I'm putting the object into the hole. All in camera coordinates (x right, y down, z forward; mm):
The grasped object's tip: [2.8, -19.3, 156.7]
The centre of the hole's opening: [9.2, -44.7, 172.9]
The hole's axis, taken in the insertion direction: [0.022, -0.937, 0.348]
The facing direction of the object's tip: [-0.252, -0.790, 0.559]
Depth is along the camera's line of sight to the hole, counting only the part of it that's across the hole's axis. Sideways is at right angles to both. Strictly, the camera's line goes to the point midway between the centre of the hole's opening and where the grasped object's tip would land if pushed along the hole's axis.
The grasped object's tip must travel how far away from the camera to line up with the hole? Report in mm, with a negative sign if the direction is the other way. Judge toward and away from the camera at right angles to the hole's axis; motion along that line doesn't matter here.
6.5
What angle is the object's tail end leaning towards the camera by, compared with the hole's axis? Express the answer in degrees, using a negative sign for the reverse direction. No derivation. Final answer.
15
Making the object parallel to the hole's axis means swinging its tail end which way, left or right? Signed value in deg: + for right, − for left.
-16
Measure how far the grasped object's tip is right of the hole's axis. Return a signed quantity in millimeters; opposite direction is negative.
-5.6
